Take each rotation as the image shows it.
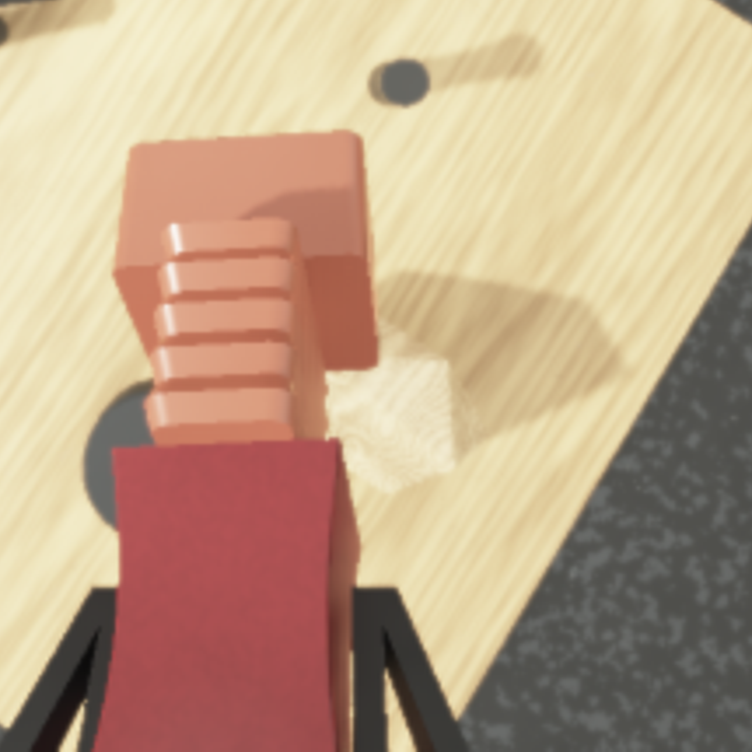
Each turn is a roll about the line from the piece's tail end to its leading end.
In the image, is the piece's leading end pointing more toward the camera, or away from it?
Away
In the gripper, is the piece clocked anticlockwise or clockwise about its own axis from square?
Anticlockwise
